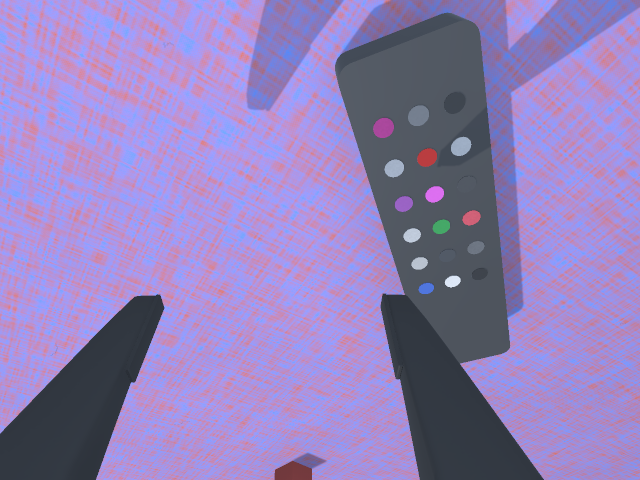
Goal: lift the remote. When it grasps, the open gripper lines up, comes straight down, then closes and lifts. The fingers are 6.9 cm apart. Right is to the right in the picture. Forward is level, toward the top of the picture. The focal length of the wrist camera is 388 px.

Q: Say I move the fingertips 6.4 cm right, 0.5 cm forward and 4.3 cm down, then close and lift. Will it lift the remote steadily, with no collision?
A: Yes.

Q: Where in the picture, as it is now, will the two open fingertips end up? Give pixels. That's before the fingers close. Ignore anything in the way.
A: (354, 211) and (524, 212)

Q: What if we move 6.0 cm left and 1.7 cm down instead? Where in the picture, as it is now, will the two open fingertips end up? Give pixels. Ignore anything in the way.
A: (0, 268) and (202, 268)

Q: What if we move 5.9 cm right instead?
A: (350, 296) and (563, 295)
